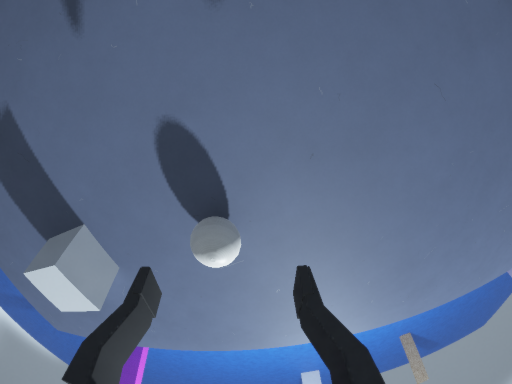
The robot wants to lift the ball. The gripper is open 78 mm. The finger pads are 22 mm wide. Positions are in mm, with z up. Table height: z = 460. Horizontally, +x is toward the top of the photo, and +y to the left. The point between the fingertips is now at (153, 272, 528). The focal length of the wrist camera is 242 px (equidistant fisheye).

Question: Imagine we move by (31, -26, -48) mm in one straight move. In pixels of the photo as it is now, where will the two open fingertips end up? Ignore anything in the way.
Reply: (205, 191) and (326, 187)

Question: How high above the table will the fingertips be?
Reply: 20 mm

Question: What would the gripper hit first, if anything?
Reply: Nothing
